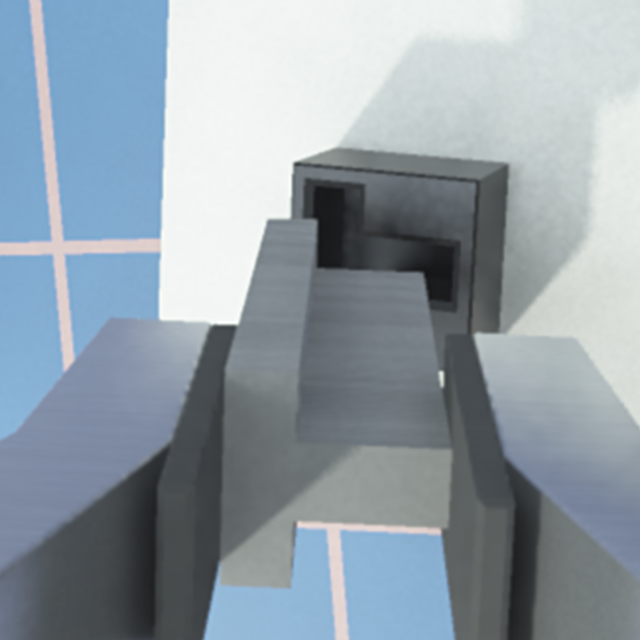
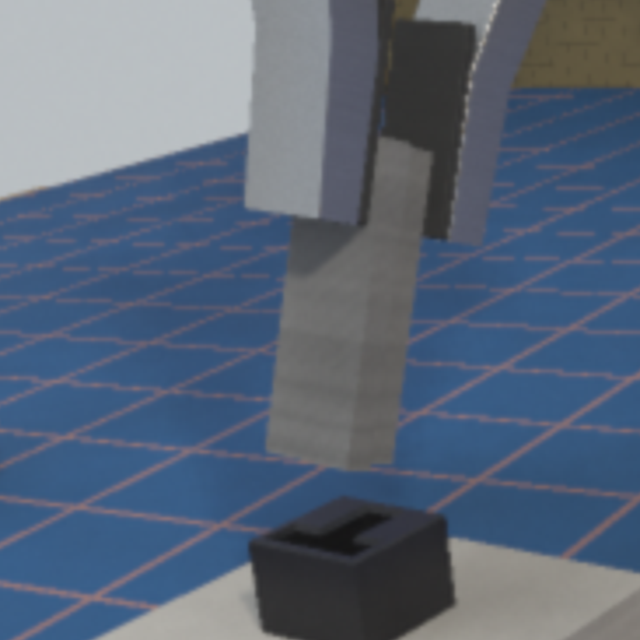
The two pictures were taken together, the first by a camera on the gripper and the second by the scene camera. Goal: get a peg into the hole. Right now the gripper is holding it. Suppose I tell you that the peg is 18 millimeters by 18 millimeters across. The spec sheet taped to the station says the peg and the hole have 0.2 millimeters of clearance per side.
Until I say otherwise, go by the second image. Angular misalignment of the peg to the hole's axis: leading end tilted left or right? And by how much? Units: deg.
15° left
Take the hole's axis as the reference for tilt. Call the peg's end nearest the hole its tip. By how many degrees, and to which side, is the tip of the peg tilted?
15° to the left
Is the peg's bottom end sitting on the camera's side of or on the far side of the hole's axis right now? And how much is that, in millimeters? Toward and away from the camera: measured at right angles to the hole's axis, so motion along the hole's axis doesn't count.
1 mm to the camera's side
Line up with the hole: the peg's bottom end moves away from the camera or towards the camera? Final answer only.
Away
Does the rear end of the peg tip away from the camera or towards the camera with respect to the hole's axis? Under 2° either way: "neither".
Away
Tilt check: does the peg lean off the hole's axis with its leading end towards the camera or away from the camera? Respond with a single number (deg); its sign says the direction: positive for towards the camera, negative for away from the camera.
11
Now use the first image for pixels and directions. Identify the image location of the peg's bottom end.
(343, 297)
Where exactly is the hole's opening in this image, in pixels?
(378, 267)
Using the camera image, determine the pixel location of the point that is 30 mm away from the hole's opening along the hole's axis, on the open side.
(292, 321)
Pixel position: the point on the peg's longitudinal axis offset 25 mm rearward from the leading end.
(340, 370)
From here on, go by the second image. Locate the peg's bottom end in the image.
(342, 461)
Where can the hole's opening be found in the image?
(347, 526)
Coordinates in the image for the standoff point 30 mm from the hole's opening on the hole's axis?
(324, 355)
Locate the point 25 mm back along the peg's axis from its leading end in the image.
(361, 310)
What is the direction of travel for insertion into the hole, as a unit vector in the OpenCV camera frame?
[0.07, 0.92, 0.39]
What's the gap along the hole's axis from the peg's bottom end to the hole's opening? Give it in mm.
12 mm
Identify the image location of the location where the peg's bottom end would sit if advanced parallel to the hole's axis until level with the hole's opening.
(351, 528)
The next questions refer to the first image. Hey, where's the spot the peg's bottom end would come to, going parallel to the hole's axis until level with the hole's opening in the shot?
(374, 277)
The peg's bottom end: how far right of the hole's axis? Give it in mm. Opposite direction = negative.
0
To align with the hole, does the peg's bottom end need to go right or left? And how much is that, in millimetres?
0 mm
